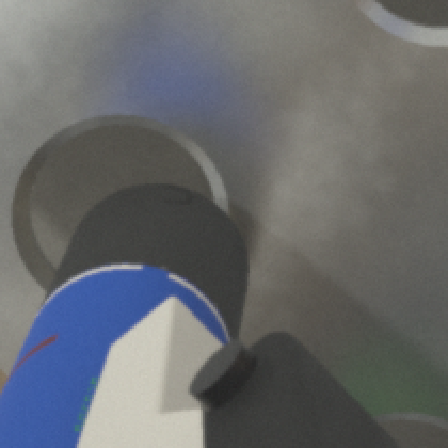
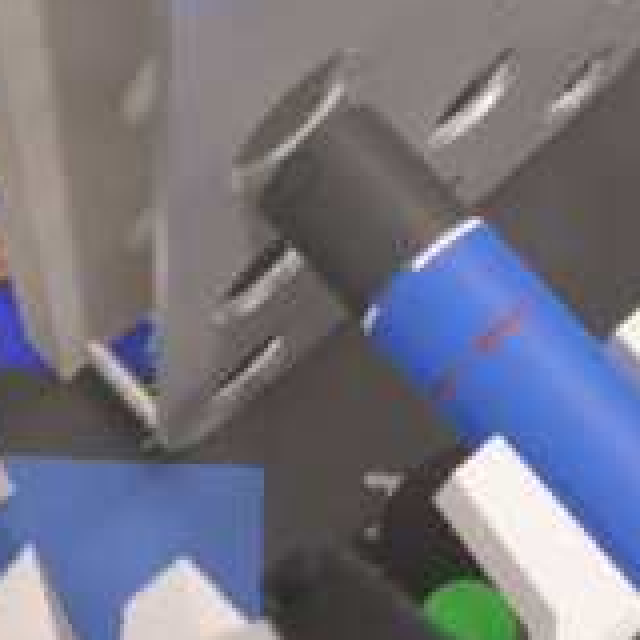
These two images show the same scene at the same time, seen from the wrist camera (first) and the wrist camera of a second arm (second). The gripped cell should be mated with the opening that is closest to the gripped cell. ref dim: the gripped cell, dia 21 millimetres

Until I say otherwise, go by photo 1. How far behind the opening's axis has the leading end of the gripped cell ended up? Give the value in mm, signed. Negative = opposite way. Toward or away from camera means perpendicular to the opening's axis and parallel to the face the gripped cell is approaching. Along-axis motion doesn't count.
3.2
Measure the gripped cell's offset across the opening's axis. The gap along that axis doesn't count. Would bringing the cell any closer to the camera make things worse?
No
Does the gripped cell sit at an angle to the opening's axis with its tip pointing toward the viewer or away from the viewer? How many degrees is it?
toward, 2°
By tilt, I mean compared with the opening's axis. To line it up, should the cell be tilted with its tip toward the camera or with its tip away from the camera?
Tilt it 2° with its tip away from the camera.
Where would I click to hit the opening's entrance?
[120, 218]
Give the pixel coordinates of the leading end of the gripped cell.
[158, 267]
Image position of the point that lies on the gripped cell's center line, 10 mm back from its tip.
[145, 308]
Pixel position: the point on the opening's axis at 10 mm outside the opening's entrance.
[109, 253]
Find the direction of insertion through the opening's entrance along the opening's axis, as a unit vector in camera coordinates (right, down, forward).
[-0.04, -0.16, 0.99]
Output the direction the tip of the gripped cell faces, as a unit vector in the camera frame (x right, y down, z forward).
[-0.01, -0.19, 0.98]
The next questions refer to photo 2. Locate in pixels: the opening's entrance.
[301, 120]
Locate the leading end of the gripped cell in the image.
[316, 159]
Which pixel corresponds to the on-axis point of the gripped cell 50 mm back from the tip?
[571, 437]
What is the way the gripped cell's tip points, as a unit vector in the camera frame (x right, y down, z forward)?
[-0.64, -0.73, 0.26]
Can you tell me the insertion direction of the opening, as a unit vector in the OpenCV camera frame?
[-0.67, -0.70, 0.24]
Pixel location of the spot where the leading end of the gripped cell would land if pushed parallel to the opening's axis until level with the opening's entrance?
[299, 142]
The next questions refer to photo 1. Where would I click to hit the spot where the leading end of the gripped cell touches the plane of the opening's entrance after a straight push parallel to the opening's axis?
[161, 256]
